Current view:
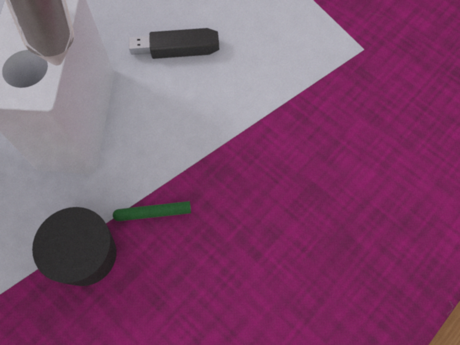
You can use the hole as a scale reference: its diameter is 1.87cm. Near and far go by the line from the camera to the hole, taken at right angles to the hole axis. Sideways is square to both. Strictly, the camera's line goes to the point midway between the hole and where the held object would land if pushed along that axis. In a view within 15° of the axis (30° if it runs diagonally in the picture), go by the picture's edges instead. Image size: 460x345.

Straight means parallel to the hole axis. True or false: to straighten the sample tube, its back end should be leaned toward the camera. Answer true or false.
false
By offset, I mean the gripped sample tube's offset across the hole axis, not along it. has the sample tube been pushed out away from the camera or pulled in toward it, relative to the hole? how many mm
pulled in toward the camera, 17.7 mm
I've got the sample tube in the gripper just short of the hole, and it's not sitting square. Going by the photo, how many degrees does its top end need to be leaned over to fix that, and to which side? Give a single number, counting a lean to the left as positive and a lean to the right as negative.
6°
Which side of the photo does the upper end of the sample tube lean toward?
The right.
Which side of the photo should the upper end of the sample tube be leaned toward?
The left.
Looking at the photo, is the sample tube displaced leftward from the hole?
No
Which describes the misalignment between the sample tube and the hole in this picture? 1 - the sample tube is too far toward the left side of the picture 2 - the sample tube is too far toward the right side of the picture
2
